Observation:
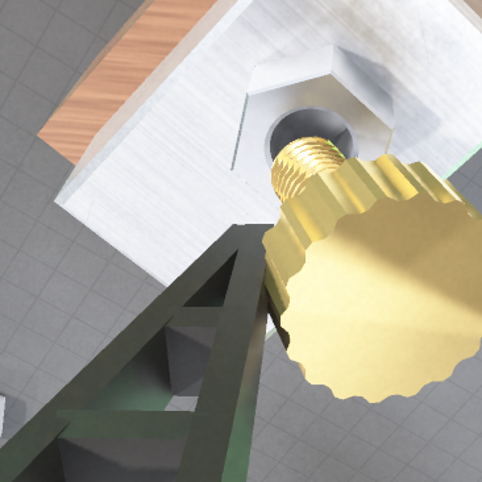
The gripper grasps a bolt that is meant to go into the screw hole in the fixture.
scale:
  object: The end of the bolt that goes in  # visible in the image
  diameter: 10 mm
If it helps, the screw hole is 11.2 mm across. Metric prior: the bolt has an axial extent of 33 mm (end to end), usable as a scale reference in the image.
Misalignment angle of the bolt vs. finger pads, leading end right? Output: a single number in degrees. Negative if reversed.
-19

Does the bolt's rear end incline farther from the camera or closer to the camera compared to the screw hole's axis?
closer

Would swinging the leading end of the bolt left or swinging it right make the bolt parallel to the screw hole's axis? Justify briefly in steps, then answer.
Leading end at (306, 171)
30 mm back along its center line: (386, 286)
If it were straight, that would be at (290, 296)
The difference has a component of 94.4 px right
At about 9.84 px/mm, that's 94.4 / 9.84 = 9.6 mm
Its rear end leans asin(9.6 / 30) = 19° that way, so its leading end points left
Final answer: right

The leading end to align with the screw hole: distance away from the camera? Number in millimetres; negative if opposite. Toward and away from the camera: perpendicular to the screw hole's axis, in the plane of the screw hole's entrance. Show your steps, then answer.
Leading end at (306, 171), screw hole at (311, 150)
Gap along the axis ≈ 6.1 mm
Pushed straight in, it lands at (309, 152)
Its miss has a component of 2.0 px farther from the camera
Scale that way ≈ 6.89 px/mm
Offset = 2.0 / 6.89 = 0.3 mm
Final answer: -0.3
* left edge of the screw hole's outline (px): (269, 144)
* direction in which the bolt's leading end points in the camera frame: [-0.32, -0.44, 0.84]
